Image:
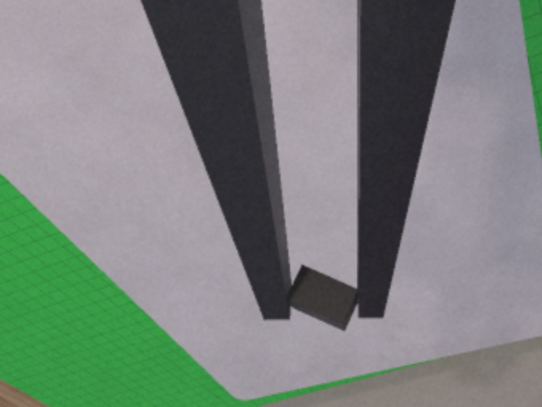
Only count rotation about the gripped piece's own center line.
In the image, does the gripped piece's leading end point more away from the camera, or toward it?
Away
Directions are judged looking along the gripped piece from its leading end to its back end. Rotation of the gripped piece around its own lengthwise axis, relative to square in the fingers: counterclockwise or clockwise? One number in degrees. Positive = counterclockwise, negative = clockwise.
+25
